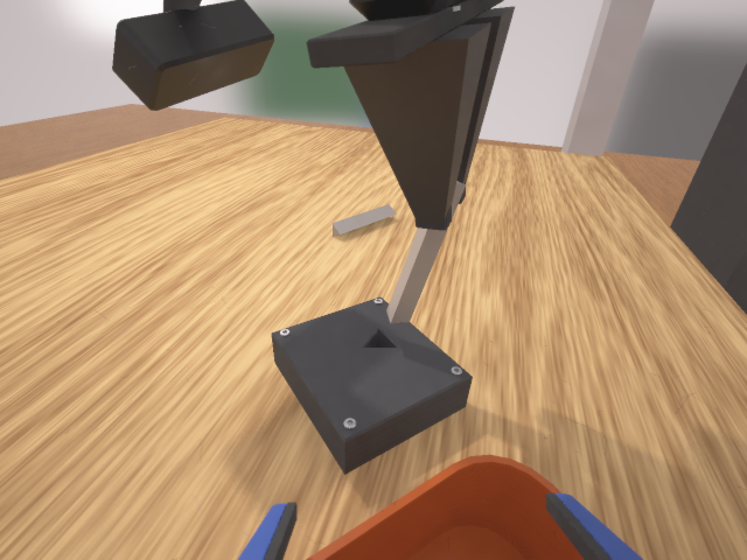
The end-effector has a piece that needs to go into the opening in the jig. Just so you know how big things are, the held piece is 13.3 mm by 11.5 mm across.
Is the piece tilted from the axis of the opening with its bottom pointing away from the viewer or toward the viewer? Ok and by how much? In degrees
10.4° toward
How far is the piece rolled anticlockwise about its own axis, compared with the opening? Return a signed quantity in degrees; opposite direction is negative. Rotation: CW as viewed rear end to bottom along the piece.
32.6
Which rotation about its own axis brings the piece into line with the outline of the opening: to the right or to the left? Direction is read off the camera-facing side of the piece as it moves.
left
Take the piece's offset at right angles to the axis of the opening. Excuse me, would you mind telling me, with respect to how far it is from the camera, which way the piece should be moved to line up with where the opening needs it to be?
Nearer the camera
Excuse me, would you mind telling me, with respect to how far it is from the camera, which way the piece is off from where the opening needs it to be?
Too far from the camera
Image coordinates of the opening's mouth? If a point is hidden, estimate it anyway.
(380, 340)
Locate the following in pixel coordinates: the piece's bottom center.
(395, 319)
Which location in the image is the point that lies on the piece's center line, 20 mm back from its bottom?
(409, 284)
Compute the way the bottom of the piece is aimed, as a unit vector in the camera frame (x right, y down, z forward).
[-0.32, 0.87, 0.37]
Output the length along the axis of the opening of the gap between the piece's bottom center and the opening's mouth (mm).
12
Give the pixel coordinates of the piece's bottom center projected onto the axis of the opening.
(381, 322)
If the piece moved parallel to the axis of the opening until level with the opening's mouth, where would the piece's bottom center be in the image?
(393, 337)
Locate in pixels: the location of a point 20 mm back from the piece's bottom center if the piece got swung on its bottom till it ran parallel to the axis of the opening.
(398, 285)
